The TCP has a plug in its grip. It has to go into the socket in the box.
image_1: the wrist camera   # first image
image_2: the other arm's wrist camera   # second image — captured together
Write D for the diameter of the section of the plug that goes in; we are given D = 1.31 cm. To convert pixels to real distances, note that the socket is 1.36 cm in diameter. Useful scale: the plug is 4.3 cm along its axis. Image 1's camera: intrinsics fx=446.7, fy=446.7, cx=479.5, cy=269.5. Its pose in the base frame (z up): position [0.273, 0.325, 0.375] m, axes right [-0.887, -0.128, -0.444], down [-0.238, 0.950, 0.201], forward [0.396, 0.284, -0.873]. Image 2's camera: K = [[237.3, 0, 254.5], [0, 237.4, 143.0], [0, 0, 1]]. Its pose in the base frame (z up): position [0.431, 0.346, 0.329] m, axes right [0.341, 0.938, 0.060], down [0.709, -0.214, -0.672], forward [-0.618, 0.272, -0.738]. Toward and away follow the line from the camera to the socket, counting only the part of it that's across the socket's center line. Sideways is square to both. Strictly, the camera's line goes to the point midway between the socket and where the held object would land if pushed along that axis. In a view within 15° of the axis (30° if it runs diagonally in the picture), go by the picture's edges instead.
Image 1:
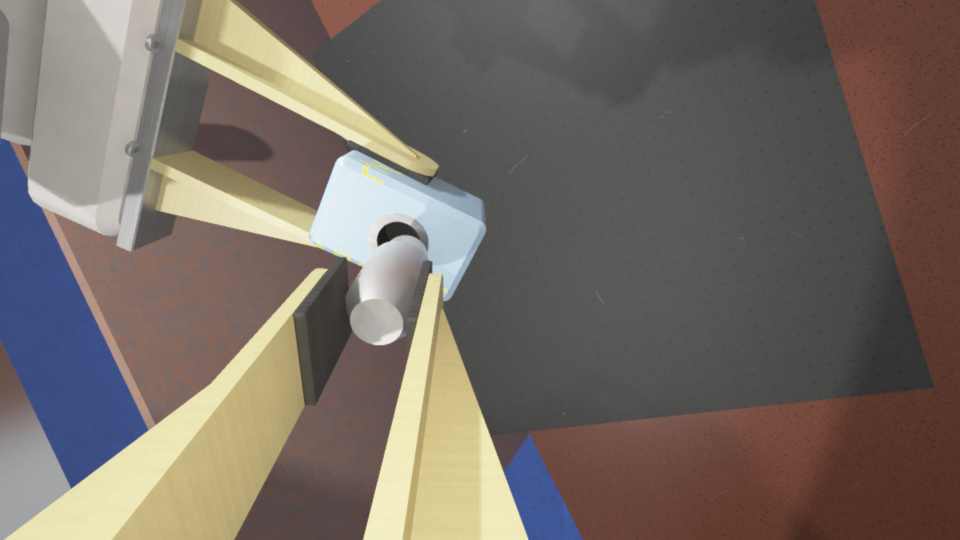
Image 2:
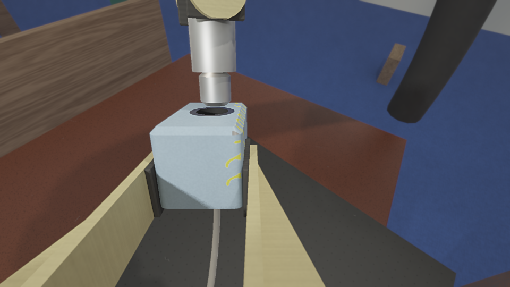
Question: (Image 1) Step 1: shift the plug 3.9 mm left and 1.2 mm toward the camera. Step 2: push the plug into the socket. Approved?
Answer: Yes. It's already straight, so go ahead.
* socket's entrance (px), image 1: (398, 242)
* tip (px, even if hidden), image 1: (407, 253)
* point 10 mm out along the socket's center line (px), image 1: (392, 253)
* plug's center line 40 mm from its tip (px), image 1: (379, 315)
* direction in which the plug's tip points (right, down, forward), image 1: [0.01, -0.39, 0.92]
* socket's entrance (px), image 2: (212, 111)
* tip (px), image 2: (216, 104)
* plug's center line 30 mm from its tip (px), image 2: (212, 28)
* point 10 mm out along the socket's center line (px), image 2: (210, 87)
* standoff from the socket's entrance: 2.2 mm
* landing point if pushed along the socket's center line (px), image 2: (216, 109)
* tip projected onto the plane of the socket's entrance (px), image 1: (408, 250)
